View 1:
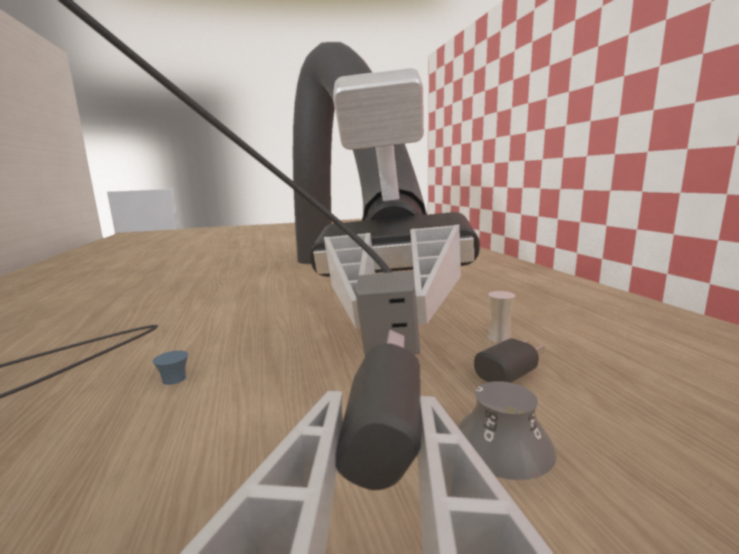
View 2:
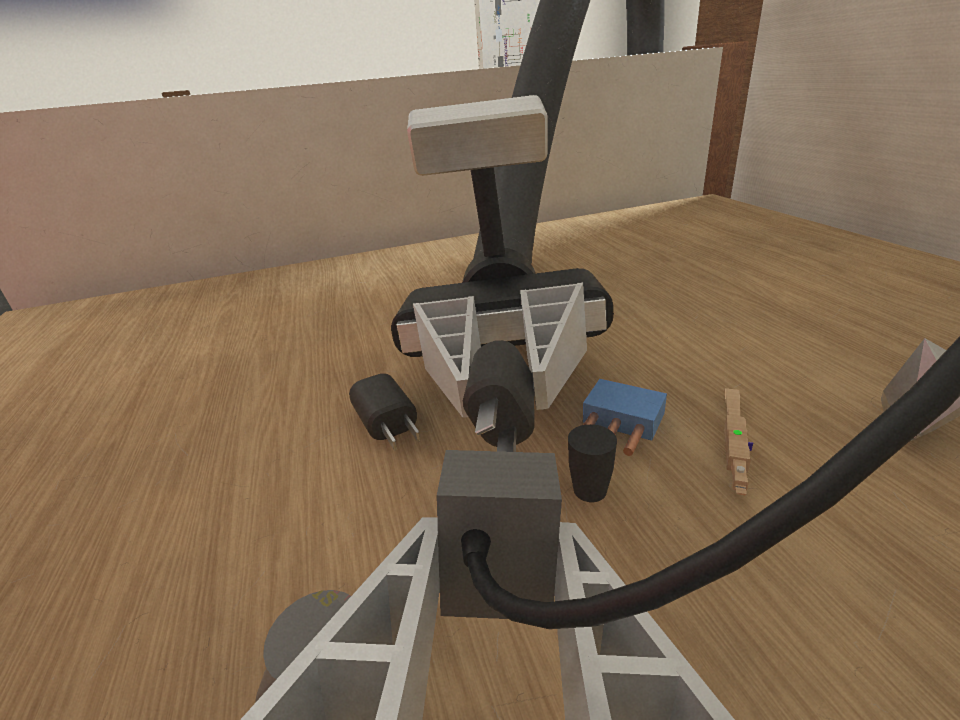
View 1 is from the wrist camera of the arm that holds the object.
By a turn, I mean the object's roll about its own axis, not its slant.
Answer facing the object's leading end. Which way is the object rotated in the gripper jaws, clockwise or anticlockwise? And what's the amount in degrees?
22.9 degrees anticlockwise
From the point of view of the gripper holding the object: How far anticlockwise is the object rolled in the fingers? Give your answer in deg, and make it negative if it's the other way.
-22.9
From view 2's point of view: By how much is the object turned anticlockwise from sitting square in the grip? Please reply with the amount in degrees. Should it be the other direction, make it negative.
22.9
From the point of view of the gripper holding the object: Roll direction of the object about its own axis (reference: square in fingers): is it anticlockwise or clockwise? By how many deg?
22.9 degrees clockwise
